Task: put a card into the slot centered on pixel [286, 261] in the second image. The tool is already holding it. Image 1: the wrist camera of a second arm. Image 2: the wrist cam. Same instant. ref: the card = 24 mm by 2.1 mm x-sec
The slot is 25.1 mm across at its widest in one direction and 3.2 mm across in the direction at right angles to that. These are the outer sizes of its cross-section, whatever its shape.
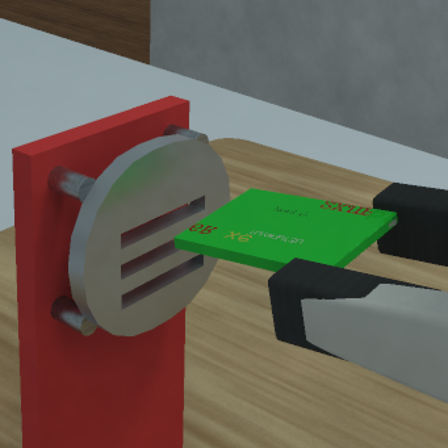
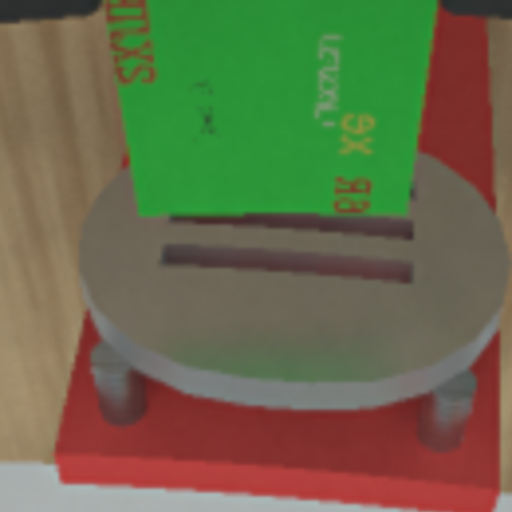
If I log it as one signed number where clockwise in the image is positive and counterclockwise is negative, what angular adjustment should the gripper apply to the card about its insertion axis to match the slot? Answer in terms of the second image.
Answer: 5°

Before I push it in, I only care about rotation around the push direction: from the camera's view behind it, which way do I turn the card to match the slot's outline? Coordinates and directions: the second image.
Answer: Clockwise

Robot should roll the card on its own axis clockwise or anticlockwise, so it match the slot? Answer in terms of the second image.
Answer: clockwise

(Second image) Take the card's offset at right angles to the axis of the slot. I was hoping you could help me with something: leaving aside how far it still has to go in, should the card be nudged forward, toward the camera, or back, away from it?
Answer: back

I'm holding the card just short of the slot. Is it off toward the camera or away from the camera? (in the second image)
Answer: It's off toward the camera.

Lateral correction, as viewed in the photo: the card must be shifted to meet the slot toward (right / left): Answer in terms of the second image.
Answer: Right

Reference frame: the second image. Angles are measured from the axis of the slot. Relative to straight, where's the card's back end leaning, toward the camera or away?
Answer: It's leaning toward the camera.

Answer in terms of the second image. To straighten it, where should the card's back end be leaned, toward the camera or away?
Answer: It should be leaned away from the camera.
